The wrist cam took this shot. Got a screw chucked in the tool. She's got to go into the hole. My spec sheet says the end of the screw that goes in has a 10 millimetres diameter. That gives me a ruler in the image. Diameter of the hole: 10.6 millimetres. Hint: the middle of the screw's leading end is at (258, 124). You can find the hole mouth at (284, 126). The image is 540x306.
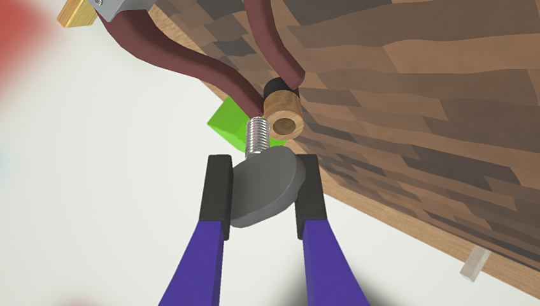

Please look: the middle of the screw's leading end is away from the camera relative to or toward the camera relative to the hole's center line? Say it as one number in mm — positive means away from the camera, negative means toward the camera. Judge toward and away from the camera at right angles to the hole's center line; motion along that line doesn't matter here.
-7.4
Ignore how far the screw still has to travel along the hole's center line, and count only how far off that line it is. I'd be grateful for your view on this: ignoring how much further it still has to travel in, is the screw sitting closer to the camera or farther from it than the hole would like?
closer
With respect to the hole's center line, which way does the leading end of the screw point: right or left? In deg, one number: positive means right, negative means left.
1
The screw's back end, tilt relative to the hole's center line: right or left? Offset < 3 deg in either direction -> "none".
none
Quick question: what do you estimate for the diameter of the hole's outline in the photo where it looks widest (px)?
23
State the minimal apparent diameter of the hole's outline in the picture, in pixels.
17
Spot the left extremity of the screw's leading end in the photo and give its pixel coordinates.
(246, 125)
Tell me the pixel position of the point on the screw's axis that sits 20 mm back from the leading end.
(257, 159)
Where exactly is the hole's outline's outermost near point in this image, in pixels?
(284, 118)
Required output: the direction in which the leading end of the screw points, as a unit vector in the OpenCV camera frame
[-0.02, -0.73, 0.69]
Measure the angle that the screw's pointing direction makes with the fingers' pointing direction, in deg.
0
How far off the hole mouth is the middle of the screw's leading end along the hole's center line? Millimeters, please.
6.0 mm
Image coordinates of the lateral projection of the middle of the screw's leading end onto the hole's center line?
(285, 135)
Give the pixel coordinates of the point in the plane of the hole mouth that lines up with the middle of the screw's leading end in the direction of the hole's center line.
(257, 115)
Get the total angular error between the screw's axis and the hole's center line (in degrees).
1
